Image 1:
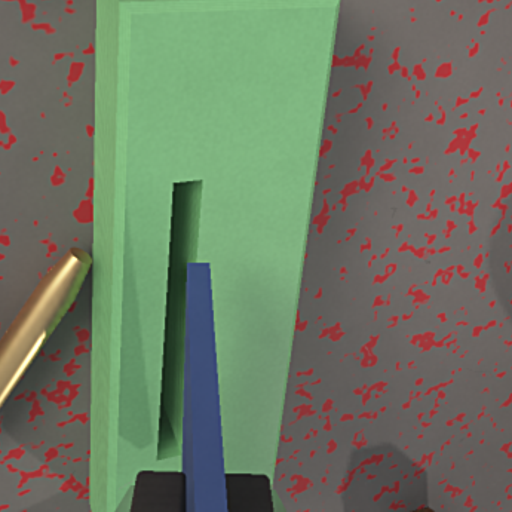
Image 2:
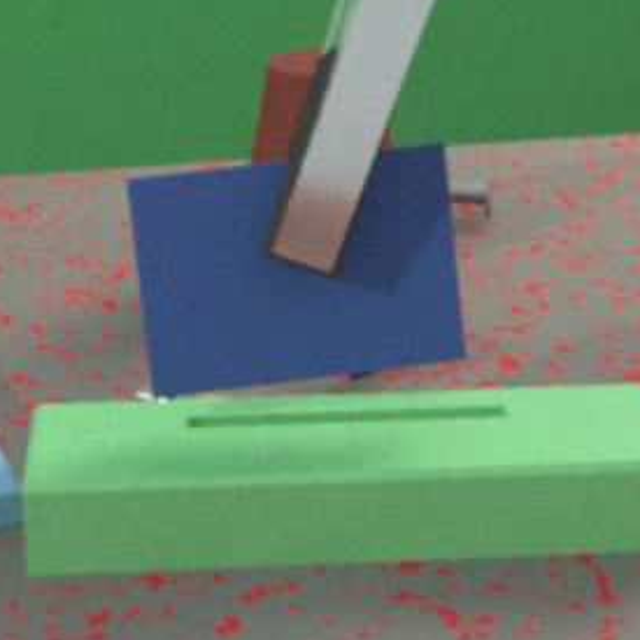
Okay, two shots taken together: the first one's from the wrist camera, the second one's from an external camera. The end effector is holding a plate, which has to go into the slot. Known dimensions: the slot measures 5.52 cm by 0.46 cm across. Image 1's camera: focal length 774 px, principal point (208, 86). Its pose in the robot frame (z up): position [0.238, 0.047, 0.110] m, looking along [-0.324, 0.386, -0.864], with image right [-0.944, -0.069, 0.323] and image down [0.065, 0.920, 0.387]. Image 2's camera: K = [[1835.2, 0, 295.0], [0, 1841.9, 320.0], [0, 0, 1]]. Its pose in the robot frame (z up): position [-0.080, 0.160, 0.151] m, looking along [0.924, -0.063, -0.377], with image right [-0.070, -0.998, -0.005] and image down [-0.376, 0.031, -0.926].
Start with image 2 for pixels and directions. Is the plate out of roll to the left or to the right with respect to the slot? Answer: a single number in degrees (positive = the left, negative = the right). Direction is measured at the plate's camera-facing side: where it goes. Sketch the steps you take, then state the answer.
Across its leading end, its midline runs from (152, 398) to (464, 358)
Matched to the slot, that would run from (152, 397) to (466, 359)
So it's rolled about 3° to the right
=> -3
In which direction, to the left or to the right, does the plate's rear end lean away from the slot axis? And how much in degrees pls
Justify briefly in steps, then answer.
Leading end at (310, 378)
30 mm back along its center line: (290, 202)
If it were straight, that would be at (309, 210)
The difference has a component of 20.0 px to the left
At about 6.01 px/mm, that's 20.0 / 6.01 = 3.3 mm
Its rear end leans asin(3.3 / 30) = 6° that way, so its leading end points to the right
=> left, 6°
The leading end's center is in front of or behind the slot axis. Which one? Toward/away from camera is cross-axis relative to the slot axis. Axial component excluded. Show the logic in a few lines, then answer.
Image 2: leading end at (310, 378), slot at (347, 416)
Image 1: leading end at (193, 396), slot at (177, 331)
Let g be the gap along the axis, d the offset away from image 2's camera, and s the offset to the right in image 2
s ≈ -6.4 mm
In image 2 it looks 6.5 mm out along the axis: 0.91 g + 0.42 d = 6.5
In image 1 it looks -1.8 mm across the axis (right is positive): -0.9 d + 0.44 s = -1.8
Solving: g = 7.7 mm, d = -1.1 mm
=> in front
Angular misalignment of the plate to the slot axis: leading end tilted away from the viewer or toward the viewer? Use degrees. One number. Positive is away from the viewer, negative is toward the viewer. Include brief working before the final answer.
If it were straight, the plate would be seen about 66° from end-on
It's seen about 82° from end-on
Its rear end leans 82 - 66 = 16° away from the viewer, so its leading end points toward the viewer
=> -16
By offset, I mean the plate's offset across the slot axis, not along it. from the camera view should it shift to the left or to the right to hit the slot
to the right
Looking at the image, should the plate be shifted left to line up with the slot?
No
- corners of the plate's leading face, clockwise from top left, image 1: (187, 262), (209, 261), (198, 505), (180, 505)
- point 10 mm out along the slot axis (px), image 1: (197, 375)
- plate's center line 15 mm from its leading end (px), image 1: (196, 485)
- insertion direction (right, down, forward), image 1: [-0.32, -0.39, 0.86]
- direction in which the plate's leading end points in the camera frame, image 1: [-0.05, -0.47, 0.88]
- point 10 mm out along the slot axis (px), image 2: (347, 363)
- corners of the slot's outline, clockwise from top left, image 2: (186, 416), (503, 405), (508, 416), (187, 428)
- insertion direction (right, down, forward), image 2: [0.01, 0.93, 0.38]
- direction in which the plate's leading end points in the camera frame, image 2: [0.11, 0.99, 0.11]
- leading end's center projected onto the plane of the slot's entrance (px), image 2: (310, 419)
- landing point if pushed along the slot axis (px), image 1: (179, 362)
